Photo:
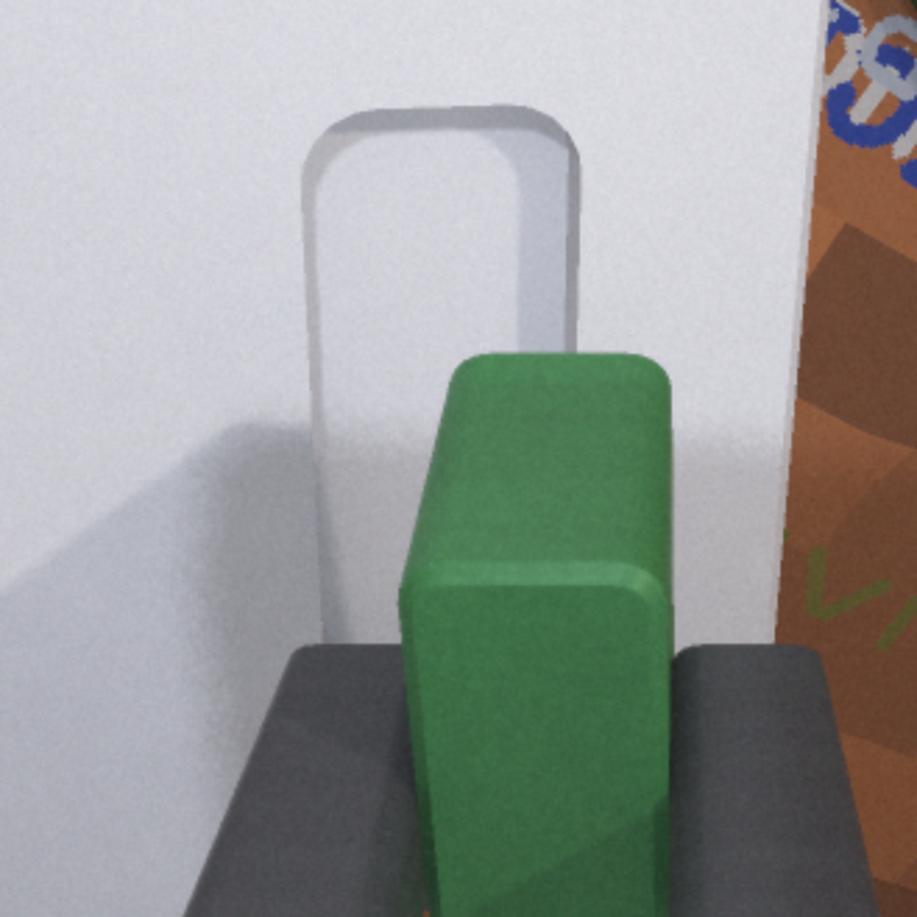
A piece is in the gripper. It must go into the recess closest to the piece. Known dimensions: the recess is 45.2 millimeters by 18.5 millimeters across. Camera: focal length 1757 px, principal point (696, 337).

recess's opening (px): (446, 415)
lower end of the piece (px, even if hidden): (571, 615)
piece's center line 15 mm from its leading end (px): (555, 779)
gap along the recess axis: 16 mm
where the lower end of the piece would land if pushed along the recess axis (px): (525, 490)
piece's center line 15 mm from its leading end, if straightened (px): (625, 763)

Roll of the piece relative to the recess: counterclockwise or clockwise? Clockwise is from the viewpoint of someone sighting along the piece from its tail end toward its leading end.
counterclockwise

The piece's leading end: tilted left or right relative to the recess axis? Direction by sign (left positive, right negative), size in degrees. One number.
-15.7

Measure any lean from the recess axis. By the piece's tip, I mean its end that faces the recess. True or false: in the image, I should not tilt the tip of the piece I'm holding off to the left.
False

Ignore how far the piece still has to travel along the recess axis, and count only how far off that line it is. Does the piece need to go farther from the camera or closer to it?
Closer to the camera, by 8 mm.

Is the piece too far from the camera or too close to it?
Too far from the camera, by 8 mm.
